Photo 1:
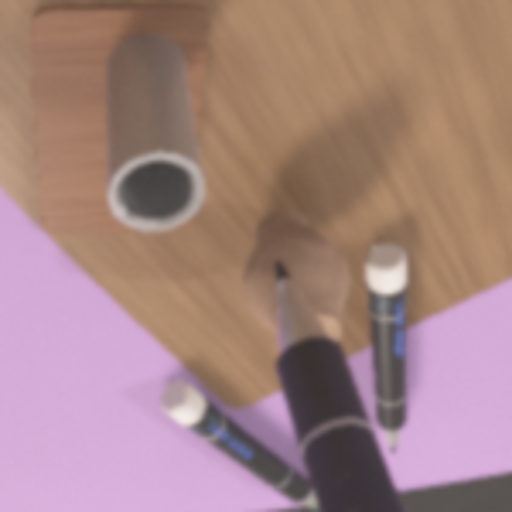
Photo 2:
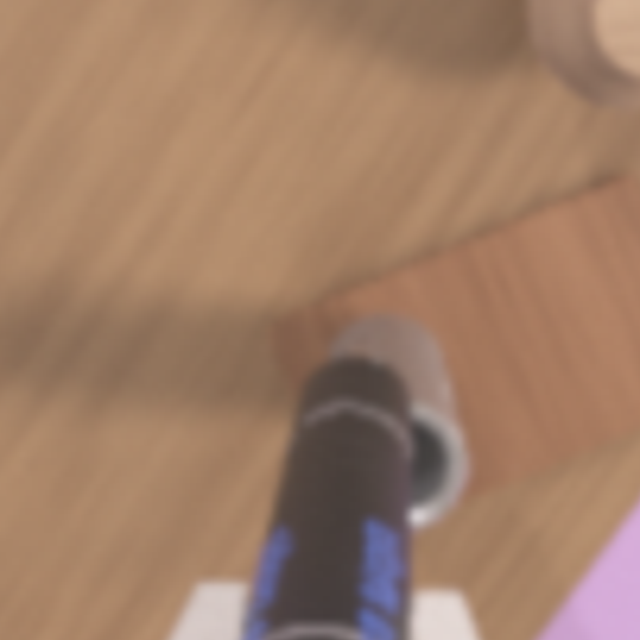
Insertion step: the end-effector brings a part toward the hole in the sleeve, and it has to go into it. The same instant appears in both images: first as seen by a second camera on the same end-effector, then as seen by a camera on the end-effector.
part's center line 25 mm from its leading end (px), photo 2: (356, 399)
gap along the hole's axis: 18 mm
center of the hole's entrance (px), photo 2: (394, 468)
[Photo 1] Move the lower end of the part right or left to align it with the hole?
left
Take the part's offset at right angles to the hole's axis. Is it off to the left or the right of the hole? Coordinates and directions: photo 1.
right
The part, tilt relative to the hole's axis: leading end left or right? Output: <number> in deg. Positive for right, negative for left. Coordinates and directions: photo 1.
-1
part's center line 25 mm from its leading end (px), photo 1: (305, 346)
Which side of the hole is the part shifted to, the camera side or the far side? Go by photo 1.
The far side, 10 mm.
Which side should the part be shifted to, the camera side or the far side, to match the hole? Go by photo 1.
The camera side, 10 mm.
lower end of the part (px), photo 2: (362, 345)
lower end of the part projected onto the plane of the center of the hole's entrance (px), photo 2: (361, 313)
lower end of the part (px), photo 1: (278, 262)
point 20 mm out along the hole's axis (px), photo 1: (164, 256)
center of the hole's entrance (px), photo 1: (156, 194)
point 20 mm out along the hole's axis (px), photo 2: (399, 516)
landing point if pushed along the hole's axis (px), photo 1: (264, 208)
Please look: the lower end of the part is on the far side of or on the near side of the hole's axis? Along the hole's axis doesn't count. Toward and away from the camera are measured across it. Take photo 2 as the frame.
near side
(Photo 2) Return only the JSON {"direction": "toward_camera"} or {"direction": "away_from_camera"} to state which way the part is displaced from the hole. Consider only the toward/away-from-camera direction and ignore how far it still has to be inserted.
{"direction": "toward_camera"}
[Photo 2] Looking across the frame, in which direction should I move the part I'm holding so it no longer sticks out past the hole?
To the right.
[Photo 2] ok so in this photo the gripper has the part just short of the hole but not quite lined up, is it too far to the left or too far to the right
too far to the left
